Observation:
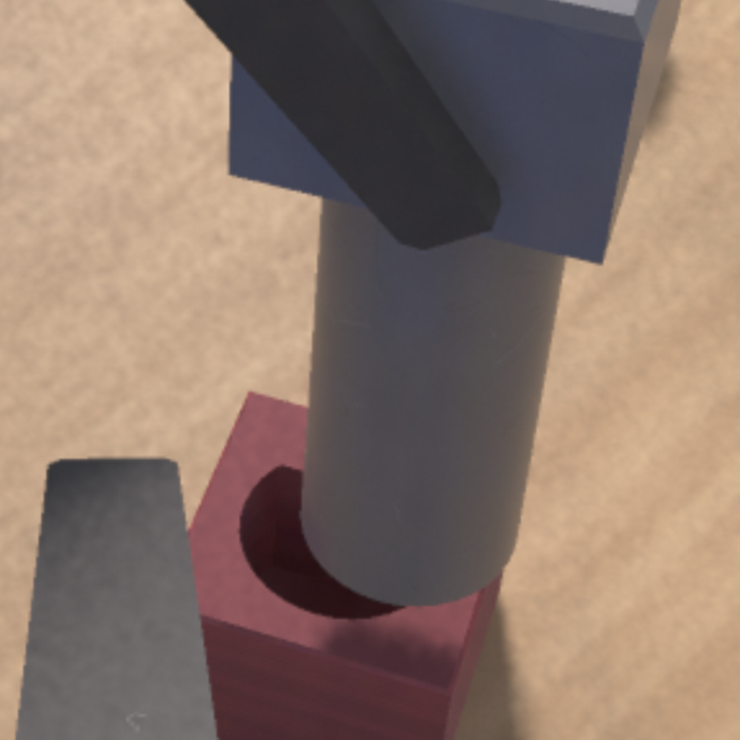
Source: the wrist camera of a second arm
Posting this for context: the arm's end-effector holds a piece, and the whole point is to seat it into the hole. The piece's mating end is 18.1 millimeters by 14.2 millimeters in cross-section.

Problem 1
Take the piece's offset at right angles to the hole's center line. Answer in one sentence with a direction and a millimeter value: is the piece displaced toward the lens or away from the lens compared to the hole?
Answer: It is displaced 4 mm toward the lens.
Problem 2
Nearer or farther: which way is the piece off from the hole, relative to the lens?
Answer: Nearer
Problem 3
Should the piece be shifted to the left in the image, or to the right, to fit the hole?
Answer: It should be shifted to the left.
